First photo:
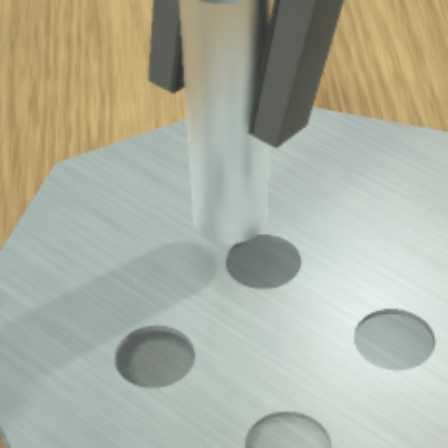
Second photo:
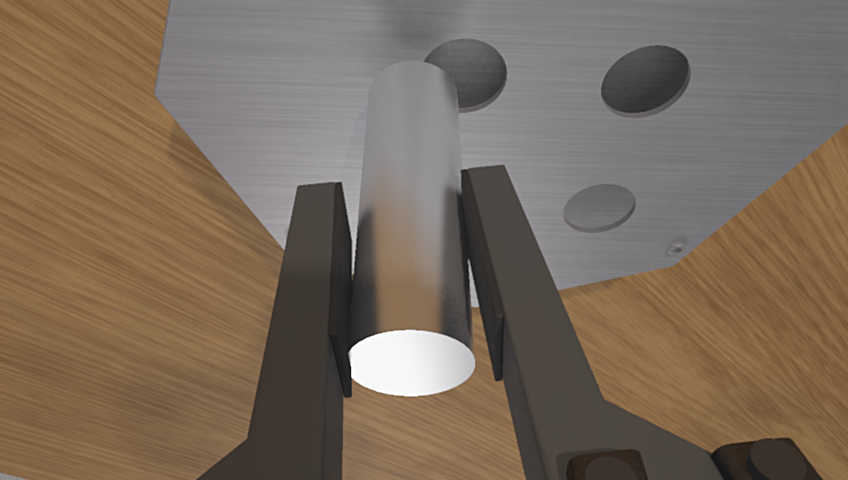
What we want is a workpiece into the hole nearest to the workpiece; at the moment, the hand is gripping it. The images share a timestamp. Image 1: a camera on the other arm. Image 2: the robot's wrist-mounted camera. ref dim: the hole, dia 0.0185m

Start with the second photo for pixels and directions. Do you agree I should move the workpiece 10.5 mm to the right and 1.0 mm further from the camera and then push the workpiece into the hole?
Yes. It's already straight, so go ahead.
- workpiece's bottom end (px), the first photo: (230,217)
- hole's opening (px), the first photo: (263,261)
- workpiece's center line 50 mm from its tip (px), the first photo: (226,26)
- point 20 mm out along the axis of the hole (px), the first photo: (264,198)
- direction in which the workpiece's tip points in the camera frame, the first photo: [0.03, 0.55, 0.84]
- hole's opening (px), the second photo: (463,77)
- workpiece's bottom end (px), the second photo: (412,99)
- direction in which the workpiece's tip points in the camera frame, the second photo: [-0.01, -0.76, 0.65]
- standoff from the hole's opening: 8.1 mm
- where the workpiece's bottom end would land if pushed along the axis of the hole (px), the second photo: (413,75)
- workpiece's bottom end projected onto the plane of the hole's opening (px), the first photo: (230,241)
